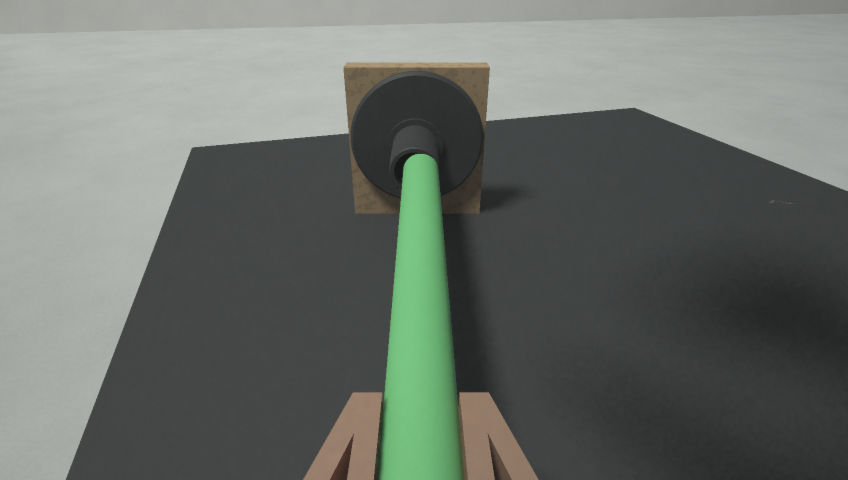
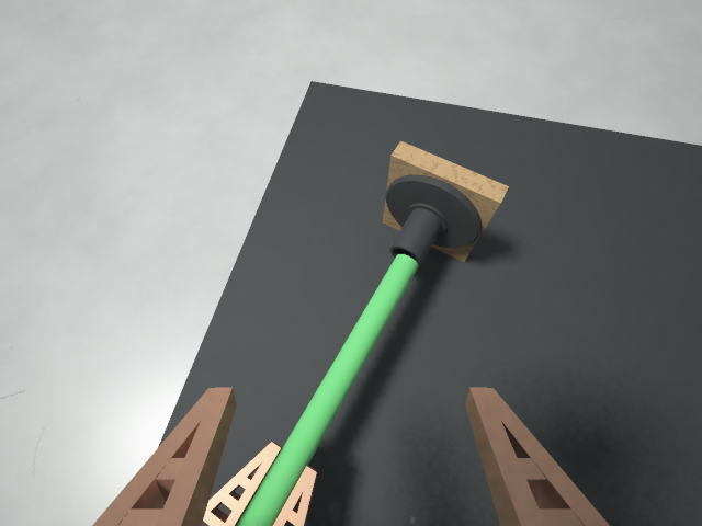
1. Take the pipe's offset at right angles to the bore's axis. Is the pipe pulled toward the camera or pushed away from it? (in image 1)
pulled
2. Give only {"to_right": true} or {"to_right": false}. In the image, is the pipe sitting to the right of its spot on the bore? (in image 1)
{"to_right": true}
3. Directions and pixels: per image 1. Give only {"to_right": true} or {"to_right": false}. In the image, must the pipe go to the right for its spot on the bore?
{"to_right": false}
